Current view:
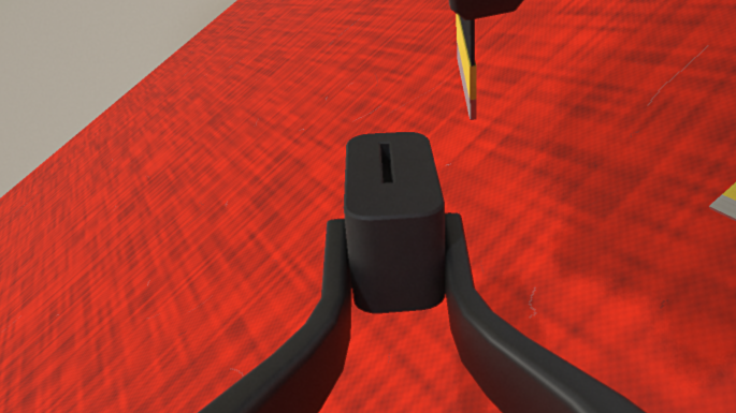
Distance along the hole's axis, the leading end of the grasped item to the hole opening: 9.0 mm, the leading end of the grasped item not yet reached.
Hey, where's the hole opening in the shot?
[386, 160]
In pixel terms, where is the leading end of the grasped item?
[466, 88]
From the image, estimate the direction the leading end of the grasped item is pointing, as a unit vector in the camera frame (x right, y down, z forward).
[0.04, 0.59, 0.81]
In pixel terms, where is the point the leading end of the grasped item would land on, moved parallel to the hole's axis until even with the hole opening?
[466, 141]
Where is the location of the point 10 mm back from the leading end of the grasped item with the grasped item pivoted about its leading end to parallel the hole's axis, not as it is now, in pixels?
[467, 23]
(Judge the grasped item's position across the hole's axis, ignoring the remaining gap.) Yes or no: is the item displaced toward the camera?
No
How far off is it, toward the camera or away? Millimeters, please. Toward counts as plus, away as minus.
-7.0 mm
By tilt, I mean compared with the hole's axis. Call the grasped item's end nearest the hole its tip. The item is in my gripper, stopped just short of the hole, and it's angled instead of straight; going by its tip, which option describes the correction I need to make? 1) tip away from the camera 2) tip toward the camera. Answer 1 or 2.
2
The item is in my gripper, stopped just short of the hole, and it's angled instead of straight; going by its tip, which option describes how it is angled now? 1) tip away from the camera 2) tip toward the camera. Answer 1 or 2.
1
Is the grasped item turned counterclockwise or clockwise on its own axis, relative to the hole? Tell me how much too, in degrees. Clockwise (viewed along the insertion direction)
0°
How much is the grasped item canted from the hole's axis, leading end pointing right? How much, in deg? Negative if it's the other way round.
3
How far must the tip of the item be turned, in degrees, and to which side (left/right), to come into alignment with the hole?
3 degrees, left
